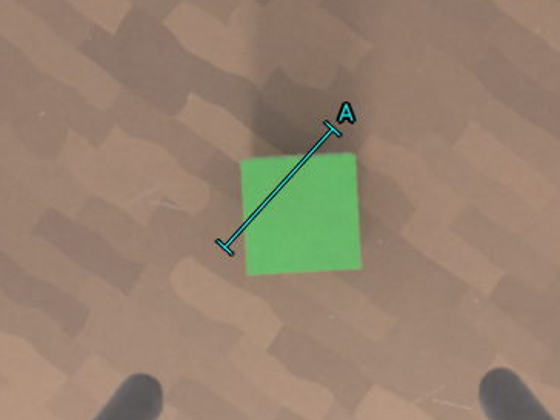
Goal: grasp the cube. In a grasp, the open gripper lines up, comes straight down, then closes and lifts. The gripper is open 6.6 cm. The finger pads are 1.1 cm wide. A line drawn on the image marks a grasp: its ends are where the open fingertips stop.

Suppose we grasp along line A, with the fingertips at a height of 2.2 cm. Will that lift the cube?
No
